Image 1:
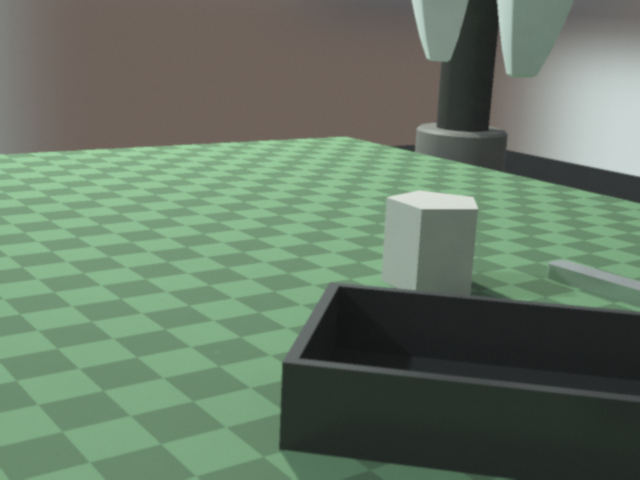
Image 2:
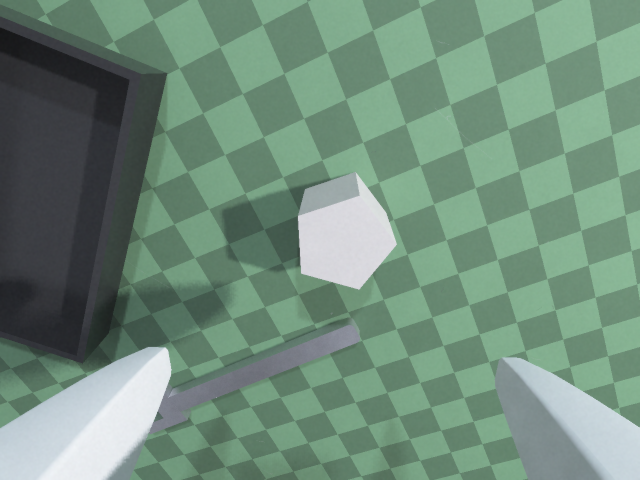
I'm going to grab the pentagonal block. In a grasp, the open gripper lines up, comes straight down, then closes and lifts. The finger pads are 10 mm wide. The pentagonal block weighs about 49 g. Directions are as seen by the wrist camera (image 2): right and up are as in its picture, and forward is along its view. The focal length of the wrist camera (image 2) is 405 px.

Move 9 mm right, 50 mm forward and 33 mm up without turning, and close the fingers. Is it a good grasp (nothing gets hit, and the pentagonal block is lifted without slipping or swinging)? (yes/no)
no

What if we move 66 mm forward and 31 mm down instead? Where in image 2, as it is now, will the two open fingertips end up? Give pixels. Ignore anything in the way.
[221, 384] and [434, 391]

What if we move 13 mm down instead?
[169, 402] and [496, 413]

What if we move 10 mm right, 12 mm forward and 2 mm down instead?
[211, 354] and [511, 363]

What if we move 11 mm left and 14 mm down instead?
[134, 403] and [460, 414]

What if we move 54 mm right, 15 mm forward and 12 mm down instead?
[339, 381] and [634, 390]

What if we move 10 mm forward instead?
[181, 350] and [483, 359]

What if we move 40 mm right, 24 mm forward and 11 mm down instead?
[301, 370] and [577, 379]

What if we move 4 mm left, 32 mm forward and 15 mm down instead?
[188, 374] and [448, 382]
